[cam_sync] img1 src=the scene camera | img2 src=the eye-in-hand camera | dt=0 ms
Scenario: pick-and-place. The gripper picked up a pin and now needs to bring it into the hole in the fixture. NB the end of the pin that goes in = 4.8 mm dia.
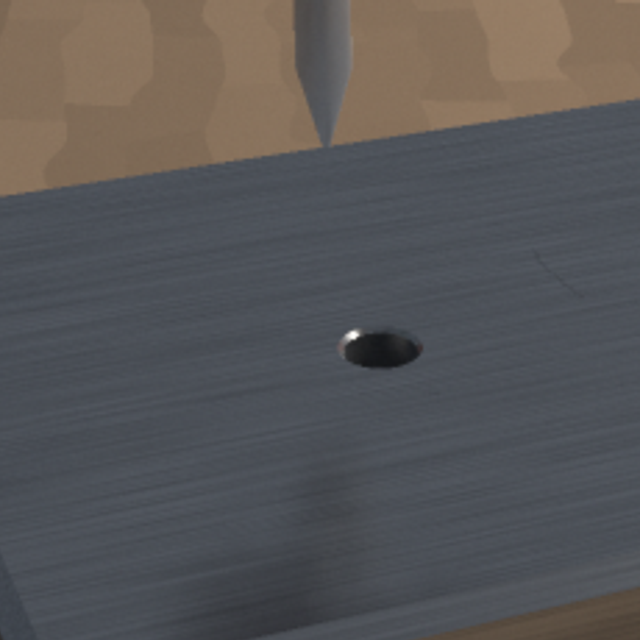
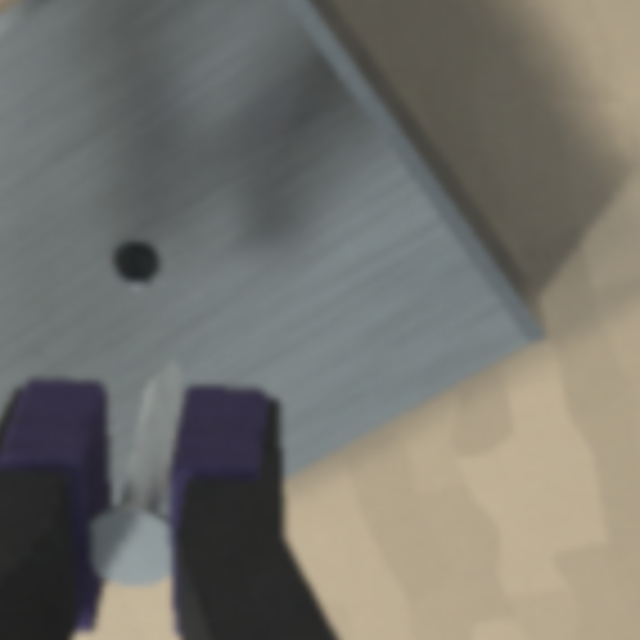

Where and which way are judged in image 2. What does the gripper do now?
Shift the pin 8 mm left and 5 mm towards the camera. Then slide it straight in.

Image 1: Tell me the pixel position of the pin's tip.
[326, 146]

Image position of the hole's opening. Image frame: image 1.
[380, 347]

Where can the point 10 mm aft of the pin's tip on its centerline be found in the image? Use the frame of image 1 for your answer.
[322, 37]

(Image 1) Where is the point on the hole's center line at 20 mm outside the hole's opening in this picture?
[377, 138]

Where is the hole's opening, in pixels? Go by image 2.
[136, 263]

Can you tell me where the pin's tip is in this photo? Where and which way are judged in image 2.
[172, 363]

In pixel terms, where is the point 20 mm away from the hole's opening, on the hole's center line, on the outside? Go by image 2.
[115, 333]

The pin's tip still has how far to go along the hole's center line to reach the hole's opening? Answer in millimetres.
15 mm

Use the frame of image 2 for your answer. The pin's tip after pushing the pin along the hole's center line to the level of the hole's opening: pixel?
[185, 308]

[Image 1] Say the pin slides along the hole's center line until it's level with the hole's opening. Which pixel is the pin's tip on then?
[330, 301]
